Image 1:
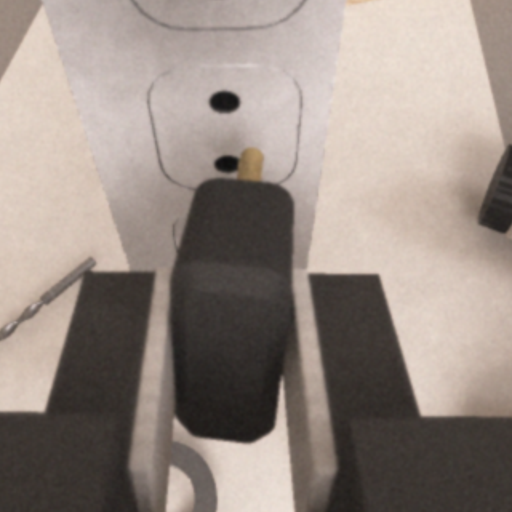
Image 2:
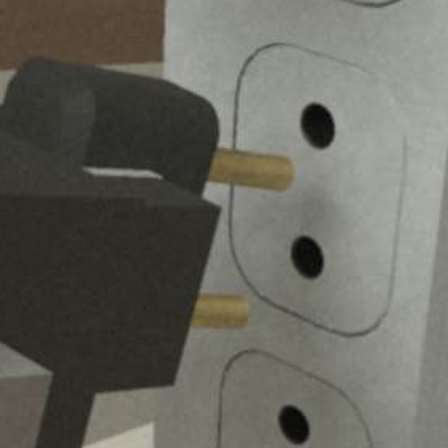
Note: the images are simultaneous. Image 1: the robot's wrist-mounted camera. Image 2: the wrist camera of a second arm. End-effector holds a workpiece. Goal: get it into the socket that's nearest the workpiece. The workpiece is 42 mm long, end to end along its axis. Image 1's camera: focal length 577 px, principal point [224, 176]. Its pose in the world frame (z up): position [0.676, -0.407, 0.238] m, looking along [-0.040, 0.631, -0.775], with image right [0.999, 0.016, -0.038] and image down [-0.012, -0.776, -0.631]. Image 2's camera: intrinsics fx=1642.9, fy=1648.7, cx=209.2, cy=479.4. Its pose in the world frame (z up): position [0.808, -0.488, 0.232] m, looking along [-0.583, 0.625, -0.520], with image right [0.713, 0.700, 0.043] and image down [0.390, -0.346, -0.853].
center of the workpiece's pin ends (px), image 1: [249, 197]
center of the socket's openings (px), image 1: [226, 135]
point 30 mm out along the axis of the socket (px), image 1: [224, 258]
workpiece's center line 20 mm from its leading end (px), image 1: [240, 266]
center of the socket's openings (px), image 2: [312, 193]
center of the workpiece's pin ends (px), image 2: [262, 244]
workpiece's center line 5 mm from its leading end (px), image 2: [235, 241]
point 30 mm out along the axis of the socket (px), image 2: [154, 250]
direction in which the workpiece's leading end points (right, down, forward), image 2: [0.72, -0.04, 0.70]
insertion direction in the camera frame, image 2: [0.70, -0.35, 0.62]
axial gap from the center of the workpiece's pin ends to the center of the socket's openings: 15.0 mm
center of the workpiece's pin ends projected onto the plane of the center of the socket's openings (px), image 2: [337, 215]
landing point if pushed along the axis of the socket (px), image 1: [248, 140]
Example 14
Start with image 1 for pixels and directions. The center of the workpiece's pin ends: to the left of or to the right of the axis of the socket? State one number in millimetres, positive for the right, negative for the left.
+4.8
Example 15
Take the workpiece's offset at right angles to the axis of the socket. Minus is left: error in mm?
4.8 mm
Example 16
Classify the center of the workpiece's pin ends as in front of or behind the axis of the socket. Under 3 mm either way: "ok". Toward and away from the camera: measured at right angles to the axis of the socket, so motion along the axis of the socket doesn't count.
ok
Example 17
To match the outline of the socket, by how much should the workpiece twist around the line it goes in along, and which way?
Anticlockwise, 2.5°.
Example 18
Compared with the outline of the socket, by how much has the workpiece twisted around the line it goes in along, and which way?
Clockwise, 2.5°.
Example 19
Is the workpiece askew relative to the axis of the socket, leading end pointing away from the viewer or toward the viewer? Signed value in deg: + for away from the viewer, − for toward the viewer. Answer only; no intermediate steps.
+17.5
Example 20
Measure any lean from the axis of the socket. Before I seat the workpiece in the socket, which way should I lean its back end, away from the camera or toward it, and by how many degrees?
Away from the camera, by 17.5 degrees.
